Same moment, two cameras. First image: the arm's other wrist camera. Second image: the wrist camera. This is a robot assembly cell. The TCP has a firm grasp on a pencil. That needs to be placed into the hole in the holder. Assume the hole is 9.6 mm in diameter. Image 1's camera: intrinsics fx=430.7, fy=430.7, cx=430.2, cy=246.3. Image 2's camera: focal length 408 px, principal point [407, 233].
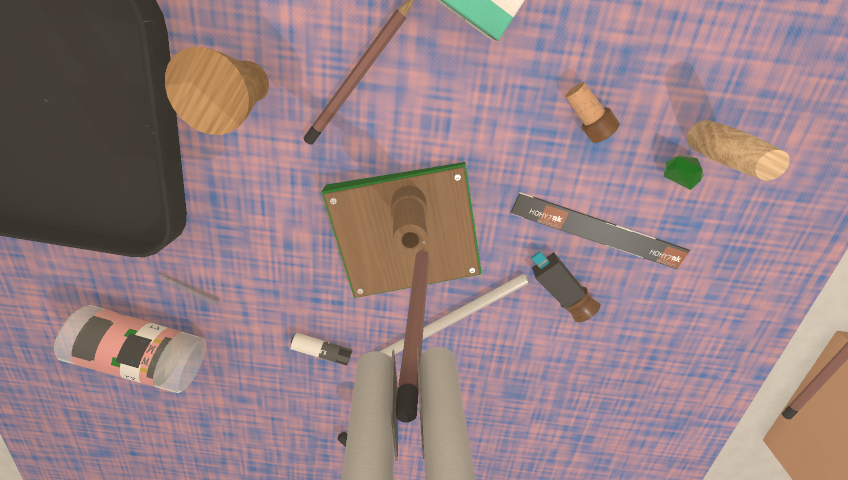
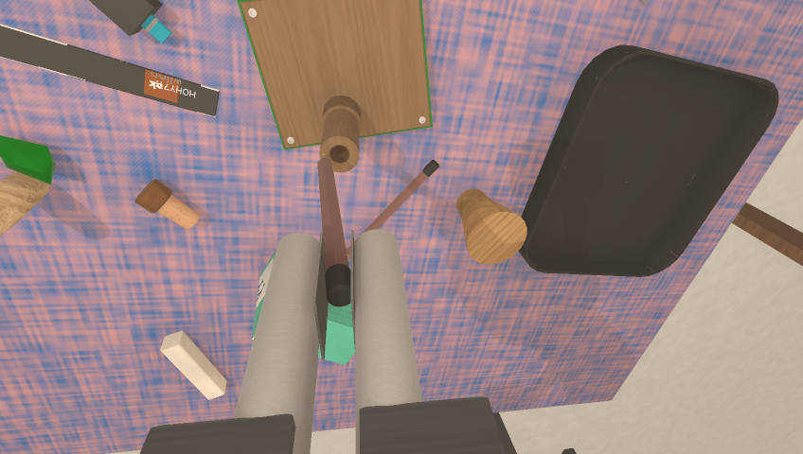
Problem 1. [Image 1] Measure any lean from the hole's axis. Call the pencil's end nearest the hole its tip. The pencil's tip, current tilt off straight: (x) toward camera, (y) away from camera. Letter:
x

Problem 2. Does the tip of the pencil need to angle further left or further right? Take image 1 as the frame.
Further left

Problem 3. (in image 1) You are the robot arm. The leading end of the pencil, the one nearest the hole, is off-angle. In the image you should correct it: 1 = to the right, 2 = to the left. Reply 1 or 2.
2

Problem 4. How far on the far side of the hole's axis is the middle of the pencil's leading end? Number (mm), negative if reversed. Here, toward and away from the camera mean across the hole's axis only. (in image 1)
0.8

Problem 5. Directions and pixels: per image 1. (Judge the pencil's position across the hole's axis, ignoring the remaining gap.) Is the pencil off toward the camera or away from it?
away

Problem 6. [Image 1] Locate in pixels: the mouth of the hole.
[410, 240]

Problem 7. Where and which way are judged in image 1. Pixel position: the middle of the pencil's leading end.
[424, 241]

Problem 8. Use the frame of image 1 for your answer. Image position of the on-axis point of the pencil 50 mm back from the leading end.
[418, 295]

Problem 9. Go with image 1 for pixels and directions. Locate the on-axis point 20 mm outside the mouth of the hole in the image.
[410, 257]

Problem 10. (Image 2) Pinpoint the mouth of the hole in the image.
[339, 154]

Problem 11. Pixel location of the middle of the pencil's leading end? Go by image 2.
[323, 154]

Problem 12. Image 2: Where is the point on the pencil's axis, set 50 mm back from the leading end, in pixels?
[328, 194]

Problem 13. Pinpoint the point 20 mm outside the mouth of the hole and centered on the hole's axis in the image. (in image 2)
[338, 172]

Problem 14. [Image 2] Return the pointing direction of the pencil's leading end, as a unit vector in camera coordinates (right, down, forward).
[-0.21, -0.49, 0.85]

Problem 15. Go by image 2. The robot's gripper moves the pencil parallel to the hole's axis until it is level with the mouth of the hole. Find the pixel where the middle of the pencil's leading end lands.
[323, 153]

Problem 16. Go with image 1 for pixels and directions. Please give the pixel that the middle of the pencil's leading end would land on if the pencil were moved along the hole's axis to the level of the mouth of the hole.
[424, 241]

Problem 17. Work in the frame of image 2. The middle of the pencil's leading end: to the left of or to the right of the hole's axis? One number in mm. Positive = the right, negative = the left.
-7.8

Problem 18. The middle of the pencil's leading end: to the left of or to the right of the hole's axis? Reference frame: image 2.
left
